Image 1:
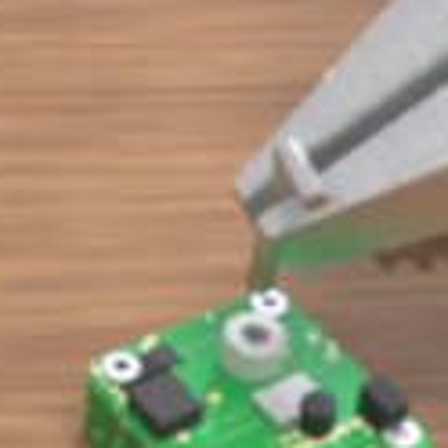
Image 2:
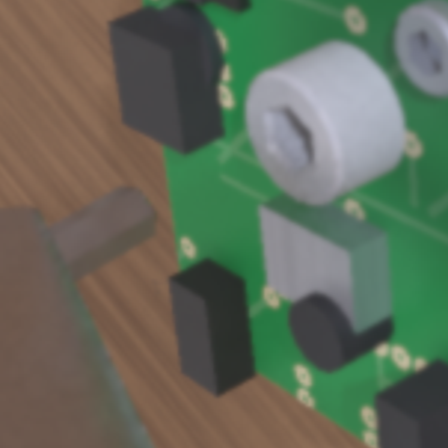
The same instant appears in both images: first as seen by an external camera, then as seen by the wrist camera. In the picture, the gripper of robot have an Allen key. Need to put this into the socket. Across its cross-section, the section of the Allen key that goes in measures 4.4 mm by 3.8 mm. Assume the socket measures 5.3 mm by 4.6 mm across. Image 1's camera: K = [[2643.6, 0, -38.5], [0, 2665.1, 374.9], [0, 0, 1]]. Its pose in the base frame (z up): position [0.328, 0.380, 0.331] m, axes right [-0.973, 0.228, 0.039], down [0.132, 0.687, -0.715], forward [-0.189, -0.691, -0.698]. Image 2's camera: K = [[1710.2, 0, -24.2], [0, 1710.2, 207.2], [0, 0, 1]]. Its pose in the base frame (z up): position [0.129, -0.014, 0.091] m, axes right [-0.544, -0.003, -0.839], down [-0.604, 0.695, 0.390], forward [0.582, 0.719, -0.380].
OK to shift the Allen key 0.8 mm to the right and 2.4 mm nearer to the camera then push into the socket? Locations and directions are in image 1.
Not yet. That move goes the wrong way. Swing the Allen key's tail end 3° to the left and 3° further from the camera, pivoting on its tip. Twist it 13° anticlockwise, as seen from its tail end. Shift the Allen key 0.8 mm to the right and 2.4 mm further from the camera. Then guide it straight in.
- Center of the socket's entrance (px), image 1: (255, 332)
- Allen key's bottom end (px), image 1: (258, 288)
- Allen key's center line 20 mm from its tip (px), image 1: (278, 202)
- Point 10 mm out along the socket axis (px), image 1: (262, 289)
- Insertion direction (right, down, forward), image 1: [-0.04, 0.71, 0.70]
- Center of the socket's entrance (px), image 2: (289, 140)
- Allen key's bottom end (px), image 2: (141, 208)
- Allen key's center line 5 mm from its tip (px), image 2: (86, 240)
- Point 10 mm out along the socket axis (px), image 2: (182, 192)
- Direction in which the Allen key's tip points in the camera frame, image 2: [0.82, -0.46, 0.34]
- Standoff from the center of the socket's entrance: 12.2 mm
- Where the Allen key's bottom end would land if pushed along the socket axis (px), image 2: (271, 145)
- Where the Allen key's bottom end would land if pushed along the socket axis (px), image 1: (249, 341)
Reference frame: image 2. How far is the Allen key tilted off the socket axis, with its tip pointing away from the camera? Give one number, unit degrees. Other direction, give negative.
-3
